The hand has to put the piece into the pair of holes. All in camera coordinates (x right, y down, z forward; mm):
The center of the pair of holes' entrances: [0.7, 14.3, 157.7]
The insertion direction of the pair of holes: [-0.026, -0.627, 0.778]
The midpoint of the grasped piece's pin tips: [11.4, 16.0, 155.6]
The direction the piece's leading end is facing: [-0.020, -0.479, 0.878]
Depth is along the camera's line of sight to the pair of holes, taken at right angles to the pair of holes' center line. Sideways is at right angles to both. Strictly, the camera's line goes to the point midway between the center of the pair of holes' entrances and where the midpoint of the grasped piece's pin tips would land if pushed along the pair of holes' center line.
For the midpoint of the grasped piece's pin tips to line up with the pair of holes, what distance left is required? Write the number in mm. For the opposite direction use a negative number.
10.6

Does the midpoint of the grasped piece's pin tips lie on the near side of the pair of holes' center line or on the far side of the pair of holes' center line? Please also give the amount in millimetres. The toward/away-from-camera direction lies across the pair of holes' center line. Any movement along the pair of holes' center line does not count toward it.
0.9 mm to the far side

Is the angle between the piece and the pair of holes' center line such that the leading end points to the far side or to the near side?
Far side
